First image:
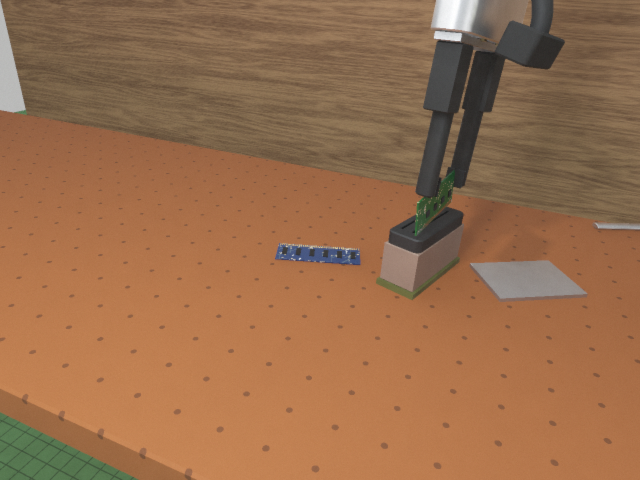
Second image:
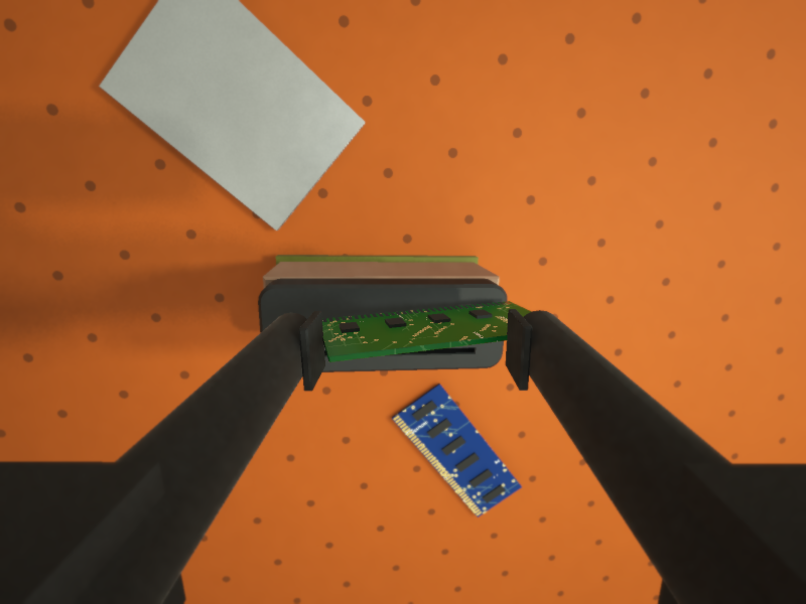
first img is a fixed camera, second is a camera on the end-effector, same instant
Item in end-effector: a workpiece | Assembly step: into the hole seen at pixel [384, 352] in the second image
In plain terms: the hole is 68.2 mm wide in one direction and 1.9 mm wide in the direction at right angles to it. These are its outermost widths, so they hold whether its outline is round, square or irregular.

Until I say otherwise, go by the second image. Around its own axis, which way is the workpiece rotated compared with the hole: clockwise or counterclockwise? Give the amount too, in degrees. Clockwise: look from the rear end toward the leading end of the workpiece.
counterclockwise, 2 degrees
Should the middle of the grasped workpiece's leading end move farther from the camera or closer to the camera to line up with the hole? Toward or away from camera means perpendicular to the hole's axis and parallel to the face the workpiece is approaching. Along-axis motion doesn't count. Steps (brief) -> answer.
The second image: leading end at (419, 311), hole at (384, 352)
The first image: leading end at (434, 217), hole at (420, 217)
Let g be the gap along the axis, d the offset away from the second image's camera, and s the offset to the right in the second image
s ≈ 16.1 mm
In the second image it looks -11.4 mm out along the axis: 0.37 g + 0.92 d - 0.13 s = -11.4
In the first image it looks 1.3 mm out along the axis: 0.92 g + 0.05 d - 0.39 s = 1.3
Solving: g = 9.0 mm, d = -13.7 mm
Answer: farther
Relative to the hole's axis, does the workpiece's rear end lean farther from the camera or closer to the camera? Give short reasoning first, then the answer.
Leading end at (419, 311)
30 mm back along its center line: (454, 340)
If it were straight, that would be at (435, 341)
The difference has a component of 5.4 px farther from the camera
At about 3.45 px/mm, that's 5.4 / 3.45 = 1.6 mm
Its rear end leans asin(1.6 / 30) = 3° that way, so its leading end points closer to the camera
Answer: farther
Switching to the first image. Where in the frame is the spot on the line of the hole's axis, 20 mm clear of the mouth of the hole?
(423, 197)
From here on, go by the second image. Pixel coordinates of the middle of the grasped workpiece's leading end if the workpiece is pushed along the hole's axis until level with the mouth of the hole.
(415, 304)
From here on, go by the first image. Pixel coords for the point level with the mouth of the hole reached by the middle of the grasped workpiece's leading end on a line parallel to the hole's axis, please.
(432, 227)
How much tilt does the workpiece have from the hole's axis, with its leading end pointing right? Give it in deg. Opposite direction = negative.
4
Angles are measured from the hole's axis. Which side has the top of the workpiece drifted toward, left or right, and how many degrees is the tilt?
Left, 4°
